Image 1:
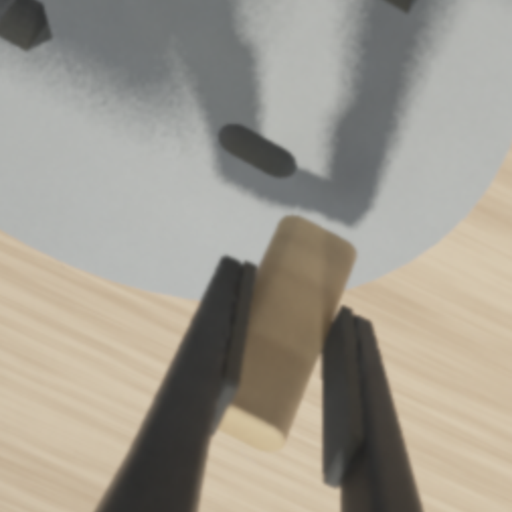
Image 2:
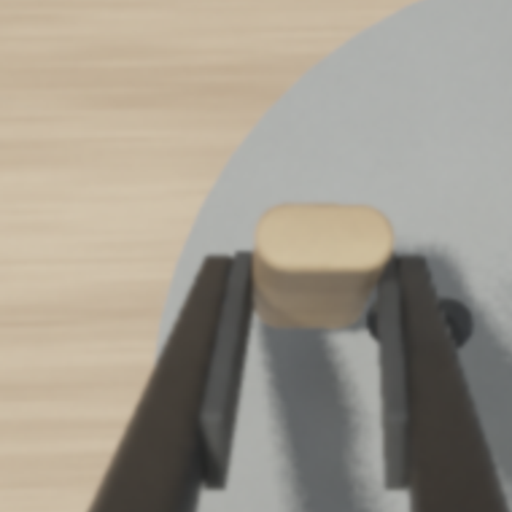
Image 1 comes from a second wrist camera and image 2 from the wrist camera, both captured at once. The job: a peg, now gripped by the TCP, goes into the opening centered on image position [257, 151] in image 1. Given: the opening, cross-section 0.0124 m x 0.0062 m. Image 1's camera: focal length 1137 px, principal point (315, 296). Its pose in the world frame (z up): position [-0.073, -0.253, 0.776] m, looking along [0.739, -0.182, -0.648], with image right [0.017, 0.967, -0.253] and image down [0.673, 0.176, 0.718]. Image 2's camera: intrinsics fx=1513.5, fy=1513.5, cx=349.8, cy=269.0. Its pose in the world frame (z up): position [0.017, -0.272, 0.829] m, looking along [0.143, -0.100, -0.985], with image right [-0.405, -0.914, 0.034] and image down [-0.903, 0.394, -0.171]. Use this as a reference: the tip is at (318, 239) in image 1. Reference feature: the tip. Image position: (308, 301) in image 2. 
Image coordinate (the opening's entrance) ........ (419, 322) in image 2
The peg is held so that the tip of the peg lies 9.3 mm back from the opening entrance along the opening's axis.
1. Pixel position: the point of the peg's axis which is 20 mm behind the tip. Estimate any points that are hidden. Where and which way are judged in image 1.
(273, 344)
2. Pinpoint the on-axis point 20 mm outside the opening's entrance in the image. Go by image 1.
(214, 247)
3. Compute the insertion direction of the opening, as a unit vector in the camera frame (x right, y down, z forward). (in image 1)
[0.25, -0.72, 0.65]
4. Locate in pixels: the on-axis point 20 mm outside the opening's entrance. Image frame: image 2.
(435, 295)
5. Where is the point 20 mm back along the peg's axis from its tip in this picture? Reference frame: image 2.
(317, 266)
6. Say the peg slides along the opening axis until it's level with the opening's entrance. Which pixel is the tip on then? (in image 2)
(307, 313)
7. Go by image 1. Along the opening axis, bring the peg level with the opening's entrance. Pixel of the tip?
(334, 195)
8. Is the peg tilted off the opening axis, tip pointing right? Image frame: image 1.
yes
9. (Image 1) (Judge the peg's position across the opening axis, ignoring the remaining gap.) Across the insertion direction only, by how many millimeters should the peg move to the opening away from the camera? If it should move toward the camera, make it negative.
-2.3 mm
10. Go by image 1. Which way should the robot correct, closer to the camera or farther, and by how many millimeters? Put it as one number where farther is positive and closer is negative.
-2.3 mm
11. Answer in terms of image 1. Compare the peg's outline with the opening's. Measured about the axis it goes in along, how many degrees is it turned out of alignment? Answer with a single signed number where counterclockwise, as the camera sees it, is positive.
+3 degrees
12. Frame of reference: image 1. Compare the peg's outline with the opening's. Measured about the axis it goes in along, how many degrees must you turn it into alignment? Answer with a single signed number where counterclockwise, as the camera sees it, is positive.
-3 degrees
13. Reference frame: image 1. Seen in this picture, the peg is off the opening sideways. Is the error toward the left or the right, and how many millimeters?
Toward the right, 12.7 mm
